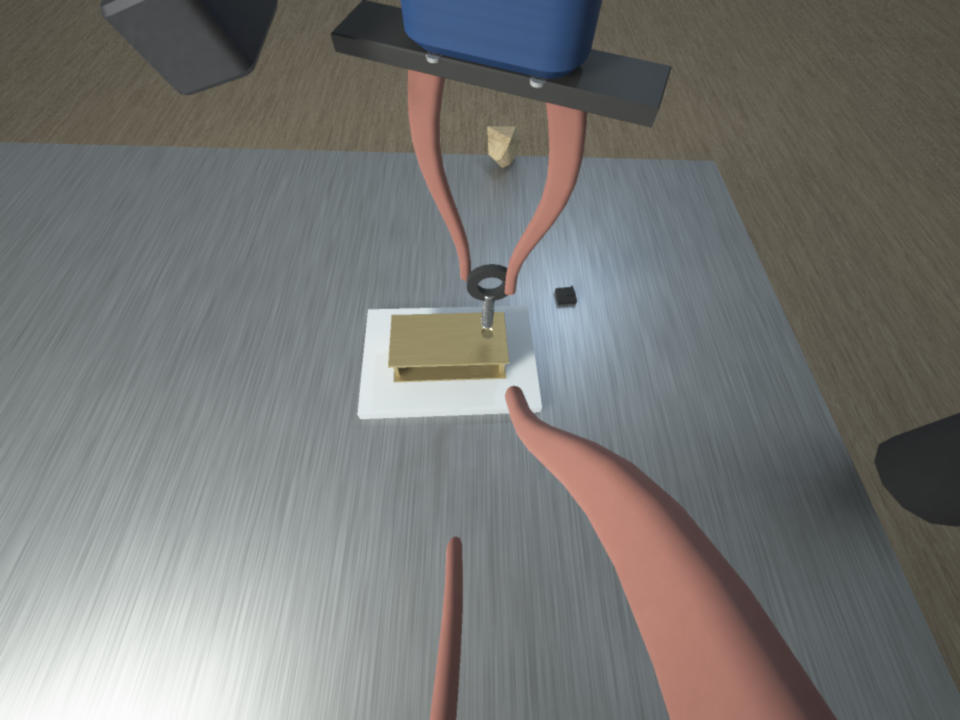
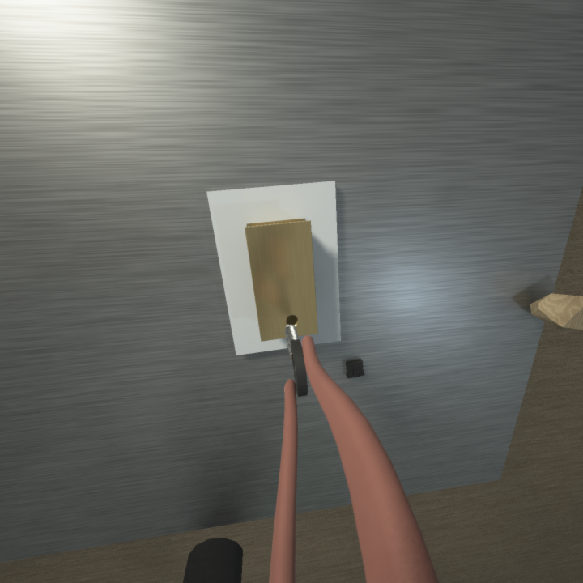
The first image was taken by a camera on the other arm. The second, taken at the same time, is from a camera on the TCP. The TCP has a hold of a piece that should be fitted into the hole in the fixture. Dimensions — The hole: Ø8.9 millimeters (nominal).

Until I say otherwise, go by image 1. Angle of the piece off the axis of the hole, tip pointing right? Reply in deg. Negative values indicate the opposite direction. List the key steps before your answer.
Tip at (487, 324)
50 mm back along its center line: (491, 276)
If it were straight, that would be at (491, 276)
The difference has a component of 0.0 px right
At about 1.71 px/mm, that's 0.0 / 1.71 = 0.0 mm
Its rear end leans asin(0.0 / 50) = 0° that way
Answer: 0
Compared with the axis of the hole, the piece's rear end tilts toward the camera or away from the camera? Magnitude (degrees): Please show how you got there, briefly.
Tip at (487, 324)
50 mm back along its center line: (491, 276)
If it were straight, that would be at (491, 276)
The difference has a component of 0.0 px away from the camera
At about 1.32 px/mm, that's 0.0 / 1.32 = 0.0 mm
Its rear end leans asin(0.0 / 50) = 0° that way
Answer: 0°
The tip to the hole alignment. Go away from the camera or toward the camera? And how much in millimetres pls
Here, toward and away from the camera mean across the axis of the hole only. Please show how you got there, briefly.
Image 1: tip at (487, 324), hole at (487, 333)
Image 2: tip at (290, 329), hole at (292, 320)
Let g be the gap along the axis, d the offset away from image 1's camera, and s the offset to the right in image 1
s ≈ -1.0 mm
In image 1 it looks 6.1 mm out along the axis: 0.55 g + 0.84 d = 6.1
In image 2 it looks -2.6 mm across the axis (right is positive): 0.96 d - 0.27 s = -2.6
Solving: g = 15.7 mm, d = -3.0 mm
Answer: away, 3.0 mm
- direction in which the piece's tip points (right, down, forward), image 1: [-0.03, 0.49, 0.87]
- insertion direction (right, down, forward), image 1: [-0.03, 0.49, 0.87]
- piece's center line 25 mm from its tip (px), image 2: (294, 348)
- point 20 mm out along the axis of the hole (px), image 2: (295, 333)
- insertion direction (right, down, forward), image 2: [-0.13, -0.31, 0.94]
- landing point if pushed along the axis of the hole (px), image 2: (288, 319)
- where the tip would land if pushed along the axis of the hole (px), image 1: (485, 336)
